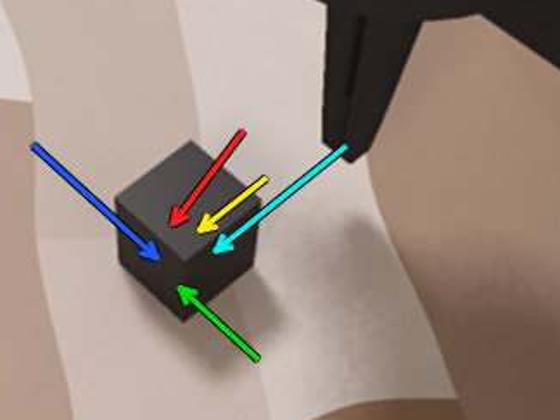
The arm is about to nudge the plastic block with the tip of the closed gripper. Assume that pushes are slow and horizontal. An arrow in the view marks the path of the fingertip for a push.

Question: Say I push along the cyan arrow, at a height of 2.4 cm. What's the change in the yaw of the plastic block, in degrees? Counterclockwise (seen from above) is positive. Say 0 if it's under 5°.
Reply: -36
